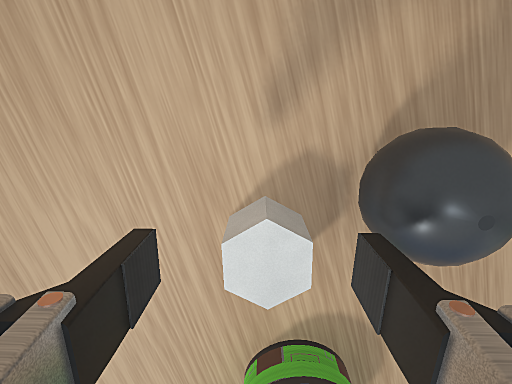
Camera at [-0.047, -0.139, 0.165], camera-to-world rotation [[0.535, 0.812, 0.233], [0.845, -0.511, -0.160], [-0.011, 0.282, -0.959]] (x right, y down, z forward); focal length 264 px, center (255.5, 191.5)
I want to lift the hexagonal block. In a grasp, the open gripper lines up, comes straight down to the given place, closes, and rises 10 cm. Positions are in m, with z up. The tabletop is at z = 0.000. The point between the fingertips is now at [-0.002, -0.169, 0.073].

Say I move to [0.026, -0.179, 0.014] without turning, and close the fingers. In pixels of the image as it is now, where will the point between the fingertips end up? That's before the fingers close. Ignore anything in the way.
[265, 250]

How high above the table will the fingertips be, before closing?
0.014 m

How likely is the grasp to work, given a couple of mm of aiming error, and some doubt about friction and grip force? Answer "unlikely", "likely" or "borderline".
likely

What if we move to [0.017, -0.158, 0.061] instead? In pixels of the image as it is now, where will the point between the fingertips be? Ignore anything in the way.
[298, 263]

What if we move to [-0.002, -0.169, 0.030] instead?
[256, 217]

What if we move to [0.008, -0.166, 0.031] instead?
[269, 229]

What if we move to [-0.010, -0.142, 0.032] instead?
[292, 180]

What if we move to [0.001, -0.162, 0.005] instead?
[268, 201]

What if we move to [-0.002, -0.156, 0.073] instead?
[284, 242]

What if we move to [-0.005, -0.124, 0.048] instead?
[335, 178]
